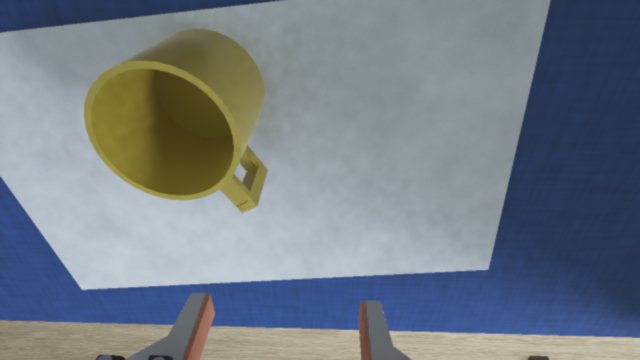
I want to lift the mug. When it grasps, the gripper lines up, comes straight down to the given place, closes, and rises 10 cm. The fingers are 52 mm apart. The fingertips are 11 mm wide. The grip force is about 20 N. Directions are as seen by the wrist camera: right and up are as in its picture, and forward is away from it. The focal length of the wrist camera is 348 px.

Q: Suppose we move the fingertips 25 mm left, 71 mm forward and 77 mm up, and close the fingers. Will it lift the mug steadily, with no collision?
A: Yes

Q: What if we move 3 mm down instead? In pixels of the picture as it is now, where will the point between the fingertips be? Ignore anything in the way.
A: [286, 314]

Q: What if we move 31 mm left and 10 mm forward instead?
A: [206, 297]

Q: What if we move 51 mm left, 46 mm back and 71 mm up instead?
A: [35, 64]
